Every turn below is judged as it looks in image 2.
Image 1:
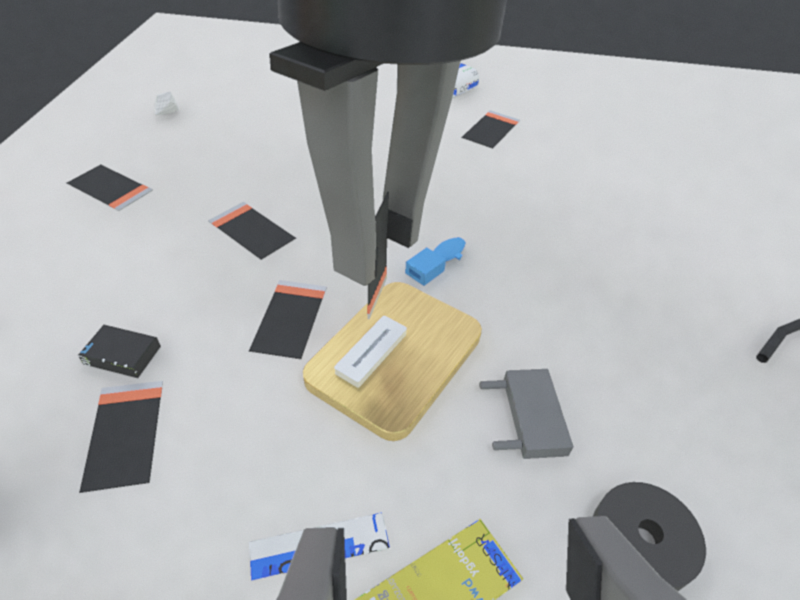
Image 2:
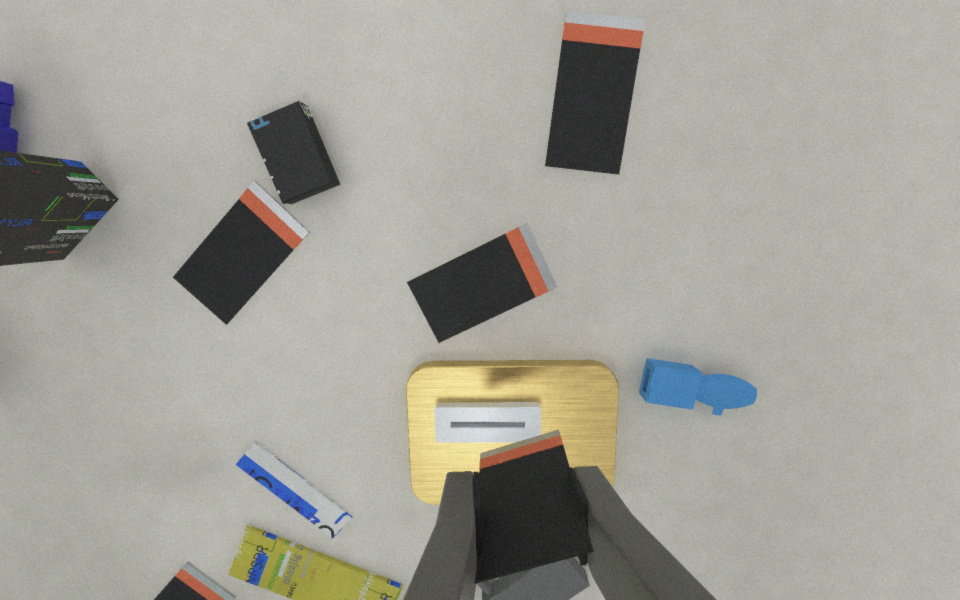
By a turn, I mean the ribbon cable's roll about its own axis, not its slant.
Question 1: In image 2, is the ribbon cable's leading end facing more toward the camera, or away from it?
away
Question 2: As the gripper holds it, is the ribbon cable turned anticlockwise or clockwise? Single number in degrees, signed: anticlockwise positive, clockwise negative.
19
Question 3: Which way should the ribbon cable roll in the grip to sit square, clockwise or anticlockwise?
clockwise
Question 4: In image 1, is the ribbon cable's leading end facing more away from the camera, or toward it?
away
